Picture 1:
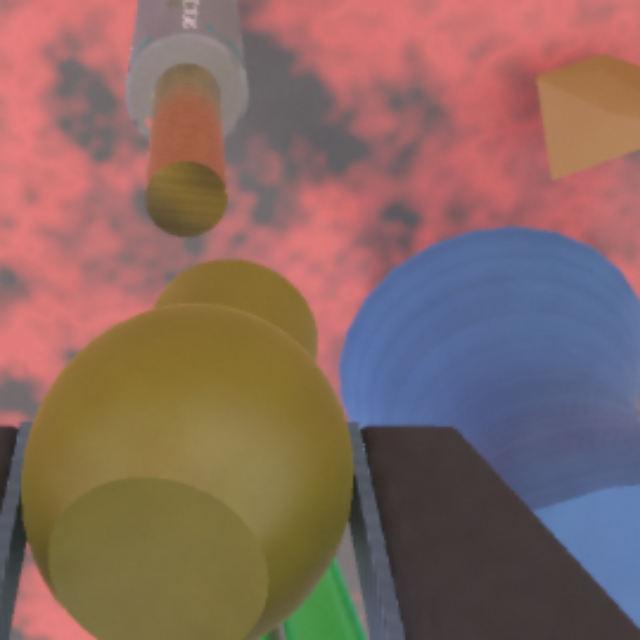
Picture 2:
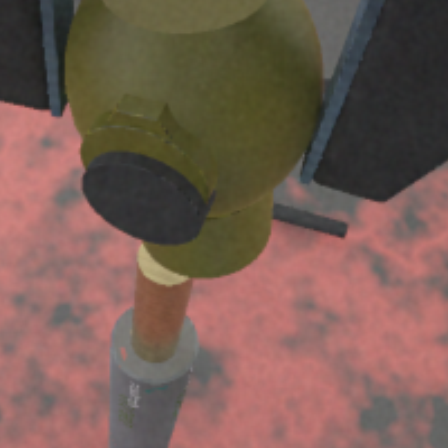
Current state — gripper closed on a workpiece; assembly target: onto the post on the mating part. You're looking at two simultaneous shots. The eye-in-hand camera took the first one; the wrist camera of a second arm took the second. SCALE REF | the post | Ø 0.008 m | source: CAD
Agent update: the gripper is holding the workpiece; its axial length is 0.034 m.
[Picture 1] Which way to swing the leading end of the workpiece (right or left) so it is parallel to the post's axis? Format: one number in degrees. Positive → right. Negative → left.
-9
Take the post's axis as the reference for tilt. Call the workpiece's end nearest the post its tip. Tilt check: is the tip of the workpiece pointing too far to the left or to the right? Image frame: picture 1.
right
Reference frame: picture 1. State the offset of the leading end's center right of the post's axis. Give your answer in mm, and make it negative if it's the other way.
3.9
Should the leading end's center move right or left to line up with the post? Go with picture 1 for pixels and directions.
left
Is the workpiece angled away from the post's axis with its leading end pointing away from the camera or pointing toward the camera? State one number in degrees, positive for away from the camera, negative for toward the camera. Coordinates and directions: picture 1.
5
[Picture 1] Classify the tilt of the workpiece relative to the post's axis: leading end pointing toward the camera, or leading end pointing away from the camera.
away
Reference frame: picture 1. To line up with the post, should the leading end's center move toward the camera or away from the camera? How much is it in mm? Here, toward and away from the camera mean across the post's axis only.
toward, 4.5 mm
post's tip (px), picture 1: (186, 199)
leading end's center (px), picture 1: (233, 337)
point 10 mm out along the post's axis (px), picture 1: (186, 244)
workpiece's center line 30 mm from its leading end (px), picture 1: (168, 538)
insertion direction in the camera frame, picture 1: [0.00, -0.51, 0.86]
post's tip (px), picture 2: (168, 257)
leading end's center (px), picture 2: (205, 224)
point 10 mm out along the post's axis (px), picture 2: (173, 221)
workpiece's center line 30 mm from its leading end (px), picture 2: (189, 12)
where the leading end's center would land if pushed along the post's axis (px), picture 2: (189, 294)
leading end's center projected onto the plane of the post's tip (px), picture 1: (227, 240)
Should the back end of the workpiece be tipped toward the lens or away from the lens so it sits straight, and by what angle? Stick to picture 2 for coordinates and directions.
Toward the lens, 5°
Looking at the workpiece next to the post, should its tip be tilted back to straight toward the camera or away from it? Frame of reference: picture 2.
Its tip should be tilted back away from the camera.
